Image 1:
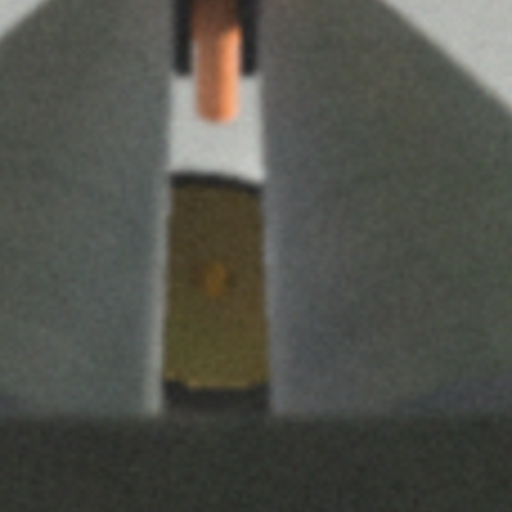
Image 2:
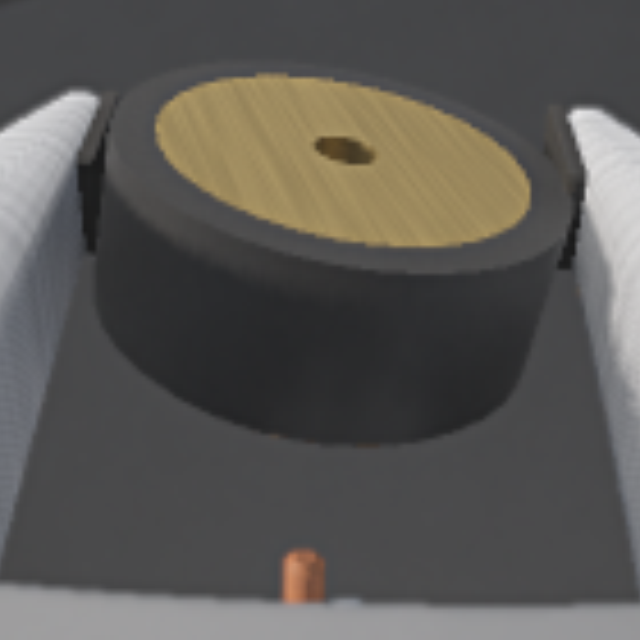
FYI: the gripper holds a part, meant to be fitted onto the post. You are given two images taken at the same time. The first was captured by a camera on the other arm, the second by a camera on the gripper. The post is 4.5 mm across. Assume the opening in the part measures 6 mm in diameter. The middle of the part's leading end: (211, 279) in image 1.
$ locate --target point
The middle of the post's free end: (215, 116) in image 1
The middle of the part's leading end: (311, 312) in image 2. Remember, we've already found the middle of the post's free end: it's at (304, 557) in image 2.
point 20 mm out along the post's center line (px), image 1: (215, 231)
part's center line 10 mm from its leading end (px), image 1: (200, 324)
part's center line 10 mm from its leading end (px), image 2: (330, 223)
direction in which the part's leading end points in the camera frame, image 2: [-0.18, 0.87, 0.46]
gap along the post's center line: 31.8 mm
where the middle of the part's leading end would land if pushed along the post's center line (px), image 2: (305, 548)
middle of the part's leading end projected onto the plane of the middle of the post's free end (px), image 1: (211, 106)
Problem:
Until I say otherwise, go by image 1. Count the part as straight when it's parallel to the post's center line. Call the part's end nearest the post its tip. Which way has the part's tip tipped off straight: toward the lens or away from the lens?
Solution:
Away from the lens, by 3°.
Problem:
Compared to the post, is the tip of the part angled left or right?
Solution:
Right.
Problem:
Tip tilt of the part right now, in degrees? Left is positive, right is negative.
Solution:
-9°
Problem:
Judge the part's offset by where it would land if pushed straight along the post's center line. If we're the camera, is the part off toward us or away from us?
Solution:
away from us
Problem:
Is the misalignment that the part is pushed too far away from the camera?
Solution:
Yes
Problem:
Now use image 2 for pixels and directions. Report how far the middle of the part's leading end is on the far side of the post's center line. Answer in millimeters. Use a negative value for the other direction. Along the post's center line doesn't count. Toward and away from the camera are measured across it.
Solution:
1.6
